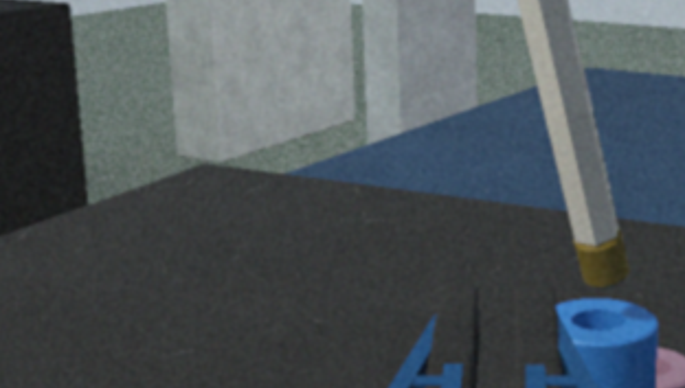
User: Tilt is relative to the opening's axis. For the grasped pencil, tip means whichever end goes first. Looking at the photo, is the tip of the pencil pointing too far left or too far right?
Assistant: It's pointing too far right.
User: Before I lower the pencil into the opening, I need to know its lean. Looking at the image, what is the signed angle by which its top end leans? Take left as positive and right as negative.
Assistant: 11°
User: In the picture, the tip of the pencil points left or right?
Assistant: right
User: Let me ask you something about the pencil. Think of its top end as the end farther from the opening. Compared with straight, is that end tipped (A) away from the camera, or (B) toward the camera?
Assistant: B
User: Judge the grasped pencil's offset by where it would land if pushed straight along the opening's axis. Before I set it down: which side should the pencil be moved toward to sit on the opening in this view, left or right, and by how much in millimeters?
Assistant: Left, 1.4 millimeters
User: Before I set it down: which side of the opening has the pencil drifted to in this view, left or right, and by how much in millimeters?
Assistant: Right, 1.4 millimeters
